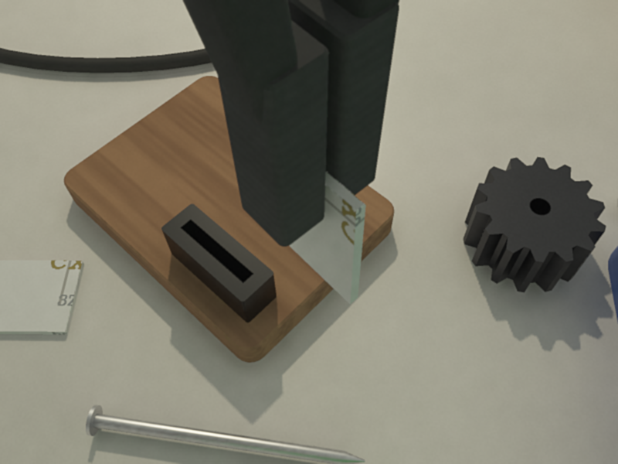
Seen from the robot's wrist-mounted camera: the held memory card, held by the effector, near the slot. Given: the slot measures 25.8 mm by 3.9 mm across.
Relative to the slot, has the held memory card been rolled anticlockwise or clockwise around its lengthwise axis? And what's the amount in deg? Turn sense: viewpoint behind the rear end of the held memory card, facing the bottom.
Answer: 5° clockwise
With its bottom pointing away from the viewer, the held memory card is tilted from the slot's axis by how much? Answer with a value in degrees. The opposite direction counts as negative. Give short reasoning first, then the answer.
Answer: If it were straight, the held memory card would be seen about 29° from end-on
It's seen about 31° from end-on
Its rear end leans 31 - 29 = 2° away from the viewer, so its bottom points toward the viewer
Answer: -2
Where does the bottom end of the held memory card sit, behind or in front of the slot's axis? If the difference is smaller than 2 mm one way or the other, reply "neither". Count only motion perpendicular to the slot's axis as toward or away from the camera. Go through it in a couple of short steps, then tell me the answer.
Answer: Bottom at (313, 263), slot at (216, 250)
Gap along the axis ≈ 33.9 mm
Pushed straight in, it lands at (315, 328)
Its miss has a component of 94.2 px toward the viewer
Scale that way ≈ 3.37 px/mm
Offset = 94.2 / 3.37 = 28.0 mm
Answer: In front
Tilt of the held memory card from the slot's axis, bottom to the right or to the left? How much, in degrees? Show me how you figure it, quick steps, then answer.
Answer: Bottom at (313, 263)
10 mm back along its center line: (312, 237)
If it were straight, that would be at (313, 238)
The difference has a component of 0.2 px to the left
At about 5.12 px/mm, that's 0.2 / 5.12 = 0.0 mm
Its rear end leans asin(0.0 / 10) = 0° that way
Answer: 0°
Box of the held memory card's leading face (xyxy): [273, 225, 357, 304]
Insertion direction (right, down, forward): [0.02, 0.53, 0.85]
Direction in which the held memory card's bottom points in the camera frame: [0.03, 0.55, 0.83]
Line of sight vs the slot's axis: 32°
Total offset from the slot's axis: 35.7 mm
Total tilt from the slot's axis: 2°
